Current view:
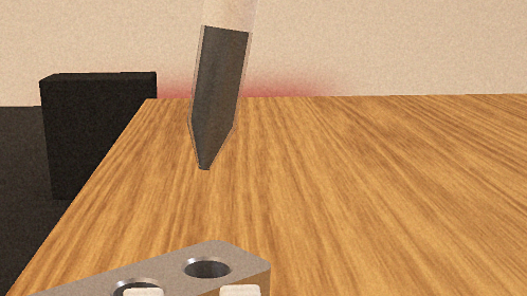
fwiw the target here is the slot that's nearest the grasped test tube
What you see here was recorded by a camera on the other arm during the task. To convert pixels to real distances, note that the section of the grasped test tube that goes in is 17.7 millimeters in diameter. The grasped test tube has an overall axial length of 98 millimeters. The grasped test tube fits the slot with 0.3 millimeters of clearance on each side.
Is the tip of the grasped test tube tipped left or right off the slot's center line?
left

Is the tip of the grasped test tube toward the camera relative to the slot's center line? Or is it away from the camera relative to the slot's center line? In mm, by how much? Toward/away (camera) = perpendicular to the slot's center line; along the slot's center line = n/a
toward, 2 mm
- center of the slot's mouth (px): (207, 266)
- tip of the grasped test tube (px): (204, 168)
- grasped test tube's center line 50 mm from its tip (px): (227, 23)
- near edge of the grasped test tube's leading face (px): (204, 170)
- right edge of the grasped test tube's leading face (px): (210, 169)
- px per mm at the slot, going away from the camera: 1.1
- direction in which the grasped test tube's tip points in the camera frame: [-0.14, 0.92, 0.38]
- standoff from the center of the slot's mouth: 40 mm
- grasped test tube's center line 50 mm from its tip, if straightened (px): (202, 22)
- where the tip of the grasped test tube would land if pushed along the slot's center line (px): (204, 268)
